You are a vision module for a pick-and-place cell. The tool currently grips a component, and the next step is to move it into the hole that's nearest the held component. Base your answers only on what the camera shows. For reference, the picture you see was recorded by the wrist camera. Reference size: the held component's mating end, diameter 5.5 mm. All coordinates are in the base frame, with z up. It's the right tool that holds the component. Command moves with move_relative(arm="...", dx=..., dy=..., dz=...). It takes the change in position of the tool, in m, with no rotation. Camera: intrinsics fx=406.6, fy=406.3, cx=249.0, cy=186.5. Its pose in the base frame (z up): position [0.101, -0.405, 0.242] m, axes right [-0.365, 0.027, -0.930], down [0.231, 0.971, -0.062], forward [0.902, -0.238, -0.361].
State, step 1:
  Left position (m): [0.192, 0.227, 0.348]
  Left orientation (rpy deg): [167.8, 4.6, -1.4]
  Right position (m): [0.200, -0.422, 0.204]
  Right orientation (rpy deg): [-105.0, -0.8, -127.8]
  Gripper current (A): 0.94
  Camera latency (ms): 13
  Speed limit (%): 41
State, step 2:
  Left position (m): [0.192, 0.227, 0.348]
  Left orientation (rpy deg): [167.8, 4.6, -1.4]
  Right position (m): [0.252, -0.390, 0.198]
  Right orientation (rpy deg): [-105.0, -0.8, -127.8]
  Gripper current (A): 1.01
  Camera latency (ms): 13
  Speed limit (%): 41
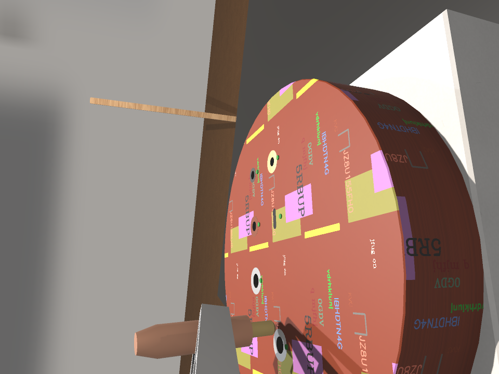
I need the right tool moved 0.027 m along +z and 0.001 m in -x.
move_relative(arm="right", dx=-0.001, dy=0.000, dz=0.027)
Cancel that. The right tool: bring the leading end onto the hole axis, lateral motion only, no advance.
move_relative(arm="right", dx=-0.001, dy=0.006, dz=0.000)
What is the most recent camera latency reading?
13 ms
